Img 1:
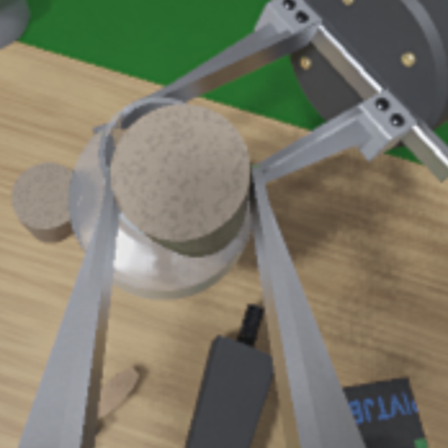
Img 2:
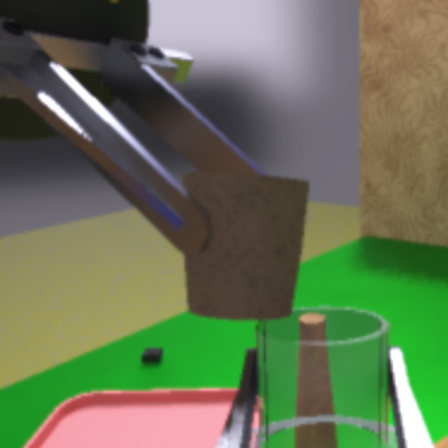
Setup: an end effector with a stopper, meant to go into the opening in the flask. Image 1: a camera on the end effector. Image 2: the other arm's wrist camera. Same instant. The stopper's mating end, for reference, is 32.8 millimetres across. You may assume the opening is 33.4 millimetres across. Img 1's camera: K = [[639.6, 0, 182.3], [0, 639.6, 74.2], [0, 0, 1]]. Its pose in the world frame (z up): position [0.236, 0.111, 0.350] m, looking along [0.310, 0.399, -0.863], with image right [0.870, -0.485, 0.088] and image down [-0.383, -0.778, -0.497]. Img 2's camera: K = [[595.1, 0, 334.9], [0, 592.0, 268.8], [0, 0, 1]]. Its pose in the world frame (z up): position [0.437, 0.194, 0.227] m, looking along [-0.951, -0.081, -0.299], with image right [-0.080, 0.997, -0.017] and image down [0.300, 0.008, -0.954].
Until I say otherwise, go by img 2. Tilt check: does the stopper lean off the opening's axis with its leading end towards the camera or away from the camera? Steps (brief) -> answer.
If it were straight, the stopper would be seen about 75° from end-on
It's seen about 81° from end-on
Its tail end leans 81 - 75 = 6° away from the camera, so its leading end points towards the camera
Final answer: towards
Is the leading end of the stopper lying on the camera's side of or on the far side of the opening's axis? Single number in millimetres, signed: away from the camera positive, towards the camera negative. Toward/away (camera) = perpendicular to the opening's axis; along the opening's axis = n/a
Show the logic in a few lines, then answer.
Img 2: leading end at [240, 311], opening at [322, 323]
Img 1: leading end at [197, 208], opening at [157, 150]
Let g be the gap along the axis, d the offset away from img 2's camera, and s the offset to the right in img 2
s ≈ -23.0 mm
In img 2 it looks 3.6 mm out along the axis: 0.96 g + 0.28 d + 0.02 s = 3.6
In img 1 it looks 9.6 mm across the axis (right is positive): -0.85 d - 0.52 s = 9.6
Solving: g = 3.4 mm, d = 2.8 mm
Final answer: +2.8
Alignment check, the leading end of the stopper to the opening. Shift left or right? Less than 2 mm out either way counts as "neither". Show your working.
Leading end at [240, 311], opening at [322, 323]
Gap along the axis ≈ 3.4 mm
Pushed straight in, it lands at [240, 323]
Its miss has a component of 81.8 px left
Scale that way ≈ 3.56 px/mm
Offset = 81.8 / 3.56 = 23.0 mm
Final answer: right
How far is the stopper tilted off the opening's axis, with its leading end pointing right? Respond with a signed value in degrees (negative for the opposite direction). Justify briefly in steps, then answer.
Leading end at [240, 311]
30 mm back along its center line: [245, 205]
If it were straight, that would be at [236, 205]
The difference has a component of 8.2 px right
At about 3.68 px/mm, that's 8.2 / 3.68 = 2.2 mm
Its tail end leans asin(2.2 / 30) = 4° that way, so its leading end points left
Final answer: -4
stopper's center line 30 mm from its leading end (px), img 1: [183, 178]
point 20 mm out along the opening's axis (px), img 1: [154, 126]
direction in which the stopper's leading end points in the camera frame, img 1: [0.14, 0.44, 0.89]
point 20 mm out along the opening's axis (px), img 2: [322, 253]
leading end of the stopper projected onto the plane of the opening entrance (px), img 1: [197, 211]
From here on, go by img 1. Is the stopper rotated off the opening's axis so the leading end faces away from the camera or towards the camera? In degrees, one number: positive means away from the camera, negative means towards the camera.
0
